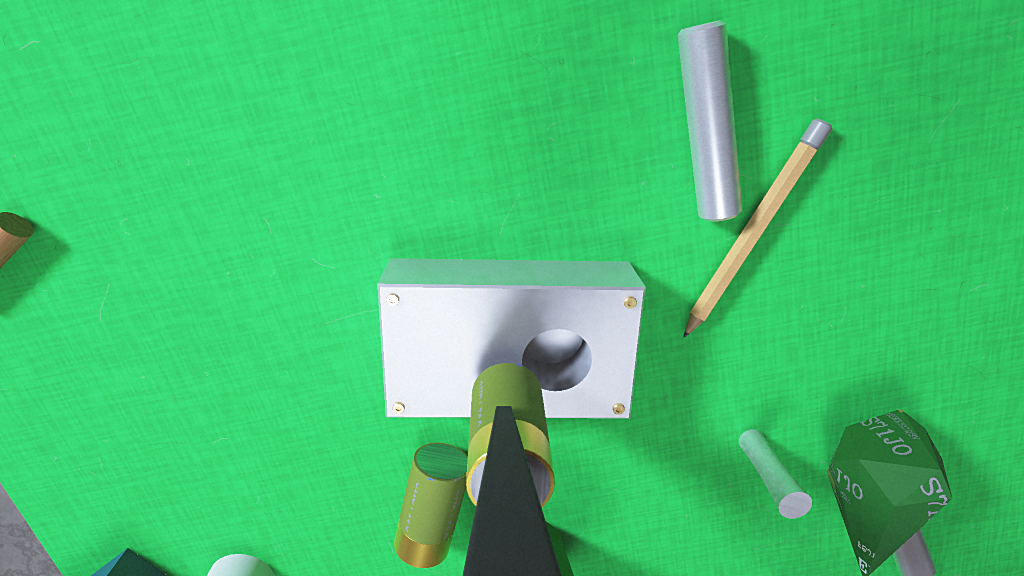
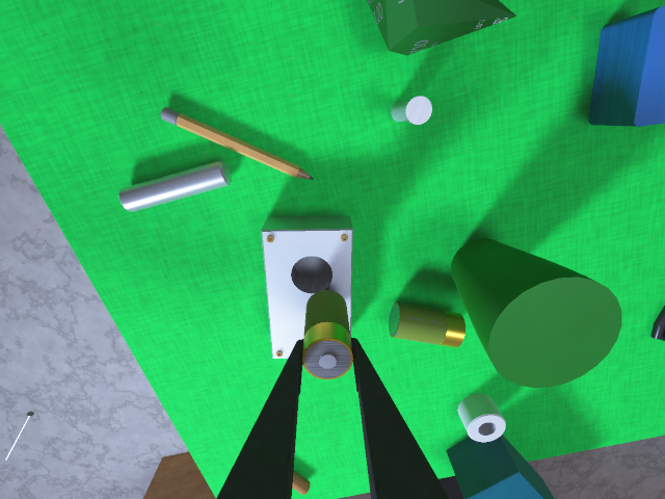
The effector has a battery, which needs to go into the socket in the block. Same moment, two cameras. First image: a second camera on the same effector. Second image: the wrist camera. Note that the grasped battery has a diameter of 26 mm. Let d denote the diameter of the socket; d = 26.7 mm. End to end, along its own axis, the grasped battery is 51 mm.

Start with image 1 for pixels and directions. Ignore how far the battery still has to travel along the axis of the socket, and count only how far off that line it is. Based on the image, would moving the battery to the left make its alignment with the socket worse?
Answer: Yes

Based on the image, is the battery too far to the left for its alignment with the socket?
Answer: Yes

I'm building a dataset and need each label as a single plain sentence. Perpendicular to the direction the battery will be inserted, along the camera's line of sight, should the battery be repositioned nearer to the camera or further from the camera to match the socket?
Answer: It should be repositioned nearer to the camera.

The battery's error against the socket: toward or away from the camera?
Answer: Away

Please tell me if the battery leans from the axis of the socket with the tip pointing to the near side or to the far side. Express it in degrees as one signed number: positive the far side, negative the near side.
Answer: 0

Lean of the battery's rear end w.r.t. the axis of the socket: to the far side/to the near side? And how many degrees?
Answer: 0°

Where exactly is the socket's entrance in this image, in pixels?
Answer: (557, 360)

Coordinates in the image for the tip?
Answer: (506, 393)

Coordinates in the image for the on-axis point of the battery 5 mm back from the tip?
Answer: (507, 400)

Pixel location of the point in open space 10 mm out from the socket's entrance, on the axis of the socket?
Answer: (559, 374)

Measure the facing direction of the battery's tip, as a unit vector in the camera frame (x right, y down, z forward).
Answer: [-0.03, -0.37, 0.93]

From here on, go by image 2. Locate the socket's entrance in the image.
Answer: (311, 275)

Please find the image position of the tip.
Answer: (326, 307)

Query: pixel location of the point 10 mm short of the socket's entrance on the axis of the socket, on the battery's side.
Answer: (311, 282)

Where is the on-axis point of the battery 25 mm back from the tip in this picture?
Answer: (327, 330)

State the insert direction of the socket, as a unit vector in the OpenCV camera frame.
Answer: [-0.03, -0.37, 0.93]

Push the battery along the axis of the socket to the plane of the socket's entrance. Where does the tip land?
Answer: (326, 300)

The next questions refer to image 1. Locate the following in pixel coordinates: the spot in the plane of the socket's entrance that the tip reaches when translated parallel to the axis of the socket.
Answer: (506, 381)
